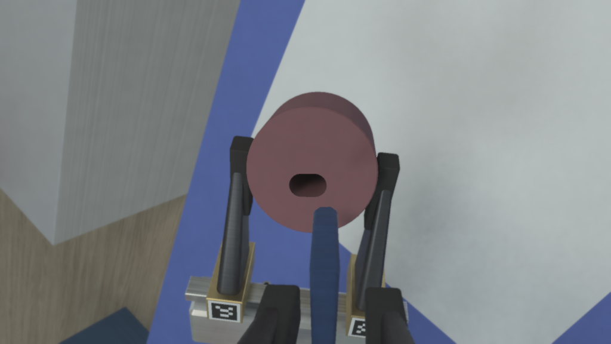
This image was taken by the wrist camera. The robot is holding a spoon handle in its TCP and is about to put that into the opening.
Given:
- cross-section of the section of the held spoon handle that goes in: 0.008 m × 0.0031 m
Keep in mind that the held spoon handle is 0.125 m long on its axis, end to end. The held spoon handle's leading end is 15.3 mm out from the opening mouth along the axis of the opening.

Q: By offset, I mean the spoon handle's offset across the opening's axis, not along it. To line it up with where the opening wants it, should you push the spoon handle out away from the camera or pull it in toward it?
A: Pull in

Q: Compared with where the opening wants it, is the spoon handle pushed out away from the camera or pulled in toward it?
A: Pushed out
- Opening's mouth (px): (307, 185)
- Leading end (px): (325, 209)
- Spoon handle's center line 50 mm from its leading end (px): (324, 285)
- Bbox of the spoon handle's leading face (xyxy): [318, 206, 332, 211]
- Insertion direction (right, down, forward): [0.11, -0.31, 0.95]
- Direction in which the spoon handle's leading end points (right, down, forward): [0.06, -0.30, 0.95]
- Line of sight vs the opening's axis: 19.8°
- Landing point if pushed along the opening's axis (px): (327, 194)
